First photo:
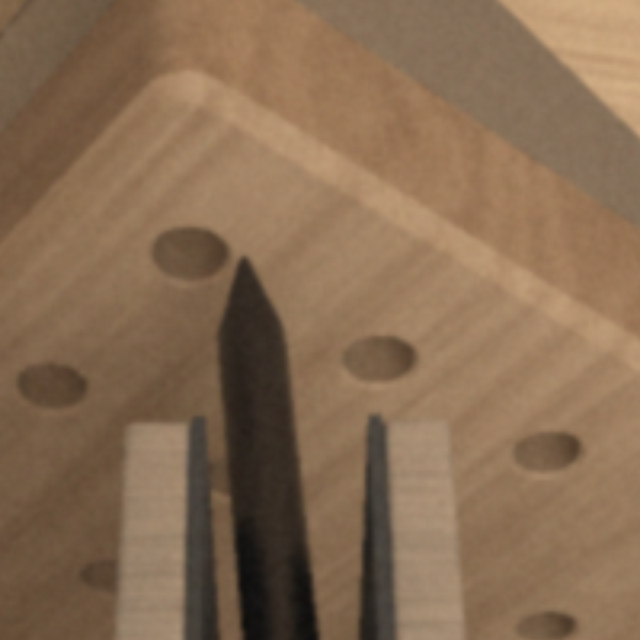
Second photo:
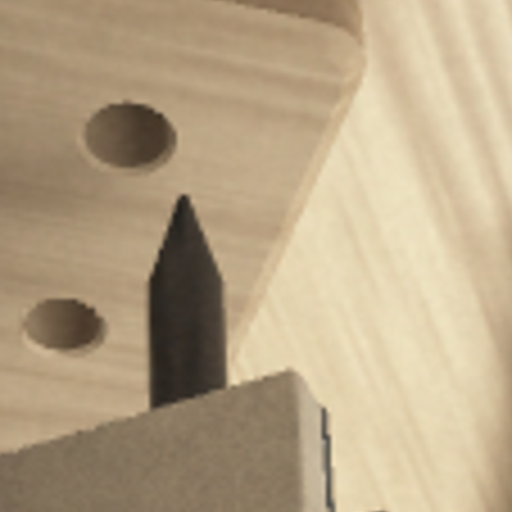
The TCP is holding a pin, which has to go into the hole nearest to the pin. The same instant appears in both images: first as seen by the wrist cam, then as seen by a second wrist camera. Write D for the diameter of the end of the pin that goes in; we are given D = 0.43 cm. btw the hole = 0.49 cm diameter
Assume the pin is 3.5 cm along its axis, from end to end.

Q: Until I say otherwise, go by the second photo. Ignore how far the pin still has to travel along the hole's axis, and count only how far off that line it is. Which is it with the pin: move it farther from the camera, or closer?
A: Move it closer to the camera, 2.5 mm.

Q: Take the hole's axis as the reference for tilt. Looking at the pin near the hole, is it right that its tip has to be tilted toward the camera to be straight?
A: No

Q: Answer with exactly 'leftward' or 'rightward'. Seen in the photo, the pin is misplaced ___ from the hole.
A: rightward

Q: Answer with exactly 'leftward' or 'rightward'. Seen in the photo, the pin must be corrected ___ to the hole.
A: leftward
